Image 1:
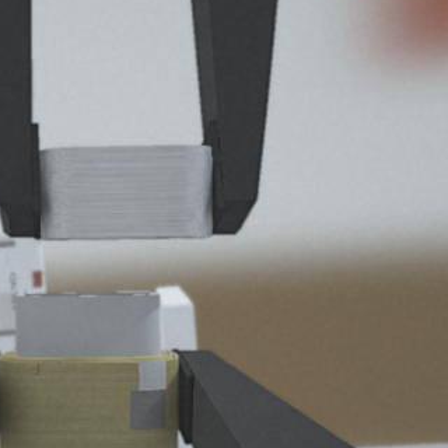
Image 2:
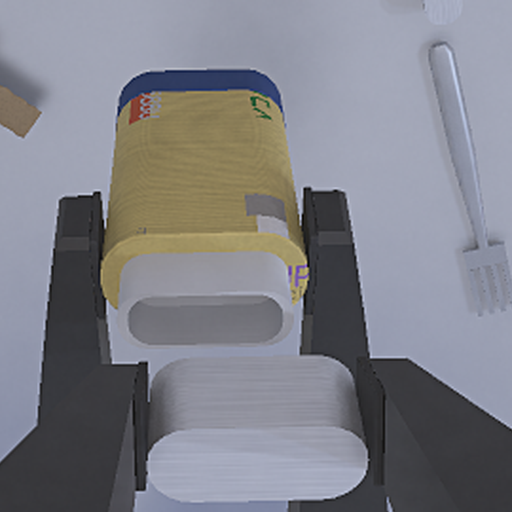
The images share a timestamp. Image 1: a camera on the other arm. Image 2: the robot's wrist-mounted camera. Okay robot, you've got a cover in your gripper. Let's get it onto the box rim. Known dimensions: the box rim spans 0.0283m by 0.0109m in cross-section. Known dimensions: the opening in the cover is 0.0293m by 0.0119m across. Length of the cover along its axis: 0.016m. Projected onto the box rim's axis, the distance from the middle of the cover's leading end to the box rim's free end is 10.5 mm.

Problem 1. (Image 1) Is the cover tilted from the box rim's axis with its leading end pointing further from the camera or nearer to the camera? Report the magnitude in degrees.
0°

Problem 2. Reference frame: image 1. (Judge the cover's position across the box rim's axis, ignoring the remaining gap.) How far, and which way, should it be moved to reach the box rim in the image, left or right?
7.4 mm left

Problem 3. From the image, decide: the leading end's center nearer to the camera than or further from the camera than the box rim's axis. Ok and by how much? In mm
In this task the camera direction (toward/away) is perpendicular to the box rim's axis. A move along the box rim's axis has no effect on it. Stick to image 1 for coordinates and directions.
nearer, 5.7 mm

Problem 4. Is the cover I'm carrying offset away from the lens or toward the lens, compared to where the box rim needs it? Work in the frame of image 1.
It's offset toward the lens.

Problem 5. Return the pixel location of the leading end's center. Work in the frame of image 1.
(125, 239)

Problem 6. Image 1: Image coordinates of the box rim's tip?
(87, 294)

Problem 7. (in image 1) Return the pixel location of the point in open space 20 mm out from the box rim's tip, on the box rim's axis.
(86, 190)

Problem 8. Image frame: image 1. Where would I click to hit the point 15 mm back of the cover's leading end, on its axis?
(124, 158)

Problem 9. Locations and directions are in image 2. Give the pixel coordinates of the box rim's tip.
(205, 320)

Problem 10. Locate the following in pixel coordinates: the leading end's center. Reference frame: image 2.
(251, 391)

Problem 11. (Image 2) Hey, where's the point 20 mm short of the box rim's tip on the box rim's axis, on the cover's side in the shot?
(207, 401)

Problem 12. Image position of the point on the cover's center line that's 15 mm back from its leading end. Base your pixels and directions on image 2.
(257, 458)

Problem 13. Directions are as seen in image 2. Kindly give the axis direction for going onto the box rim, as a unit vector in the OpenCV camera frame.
[-0.01, -0.58, 0.82]

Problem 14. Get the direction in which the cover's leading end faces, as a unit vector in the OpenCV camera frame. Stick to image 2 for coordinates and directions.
[-0.01, -0.58, 0.82]

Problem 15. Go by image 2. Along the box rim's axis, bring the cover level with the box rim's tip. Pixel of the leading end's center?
(248, 350)

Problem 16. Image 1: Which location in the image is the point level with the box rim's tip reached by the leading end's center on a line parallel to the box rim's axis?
(125, 295)
